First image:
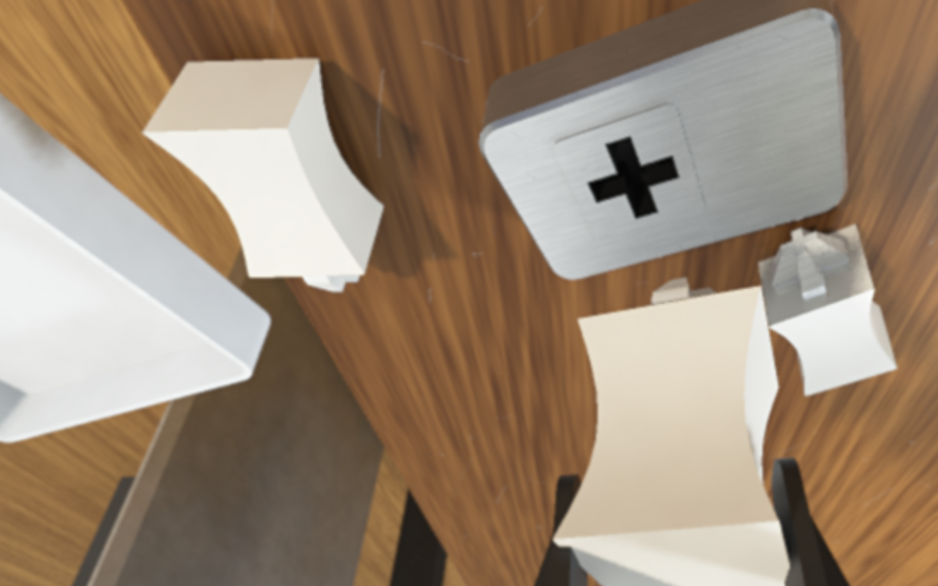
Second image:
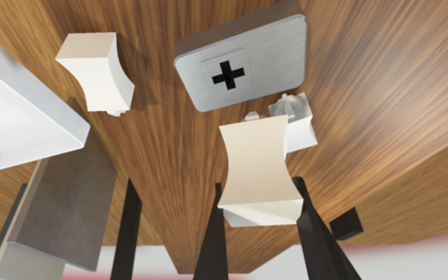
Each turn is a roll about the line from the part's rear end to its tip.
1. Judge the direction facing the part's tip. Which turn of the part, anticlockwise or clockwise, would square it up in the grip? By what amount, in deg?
12 degrees anticlockwise
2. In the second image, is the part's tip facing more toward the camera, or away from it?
away
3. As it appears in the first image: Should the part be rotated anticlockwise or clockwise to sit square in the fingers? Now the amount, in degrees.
12 degrees clockwise
